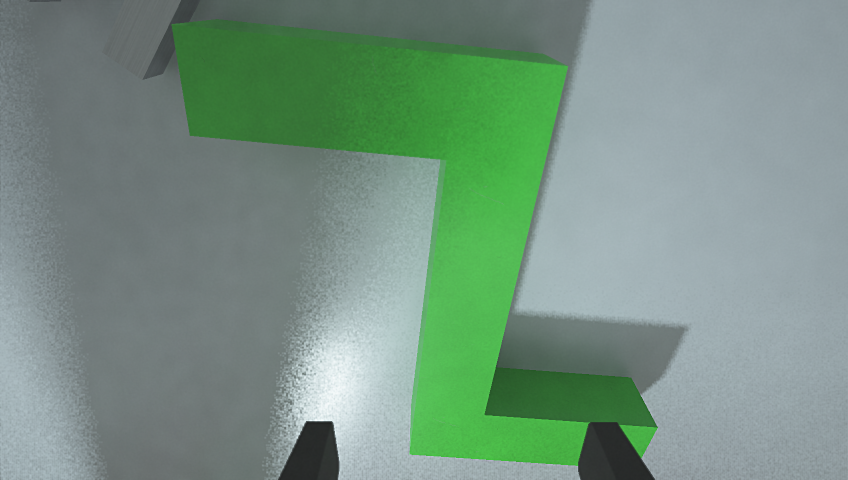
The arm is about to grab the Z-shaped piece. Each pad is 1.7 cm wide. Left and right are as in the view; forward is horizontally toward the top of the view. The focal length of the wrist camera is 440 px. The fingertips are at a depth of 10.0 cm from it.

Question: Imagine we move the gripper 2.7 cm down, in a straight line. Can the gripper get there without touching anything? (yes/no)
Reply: yes

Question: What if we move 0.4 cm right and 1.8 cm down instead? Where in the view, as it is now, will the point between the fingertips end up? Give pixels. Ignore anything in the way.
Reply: [469, 381]

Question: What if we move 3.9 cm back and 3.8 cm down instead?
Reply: [447, 419]

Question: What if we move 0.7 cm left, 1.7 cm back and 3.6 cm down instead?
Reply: [429, 379]

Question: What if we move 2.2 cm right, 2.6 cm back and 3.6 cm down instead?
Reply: [517, 397]
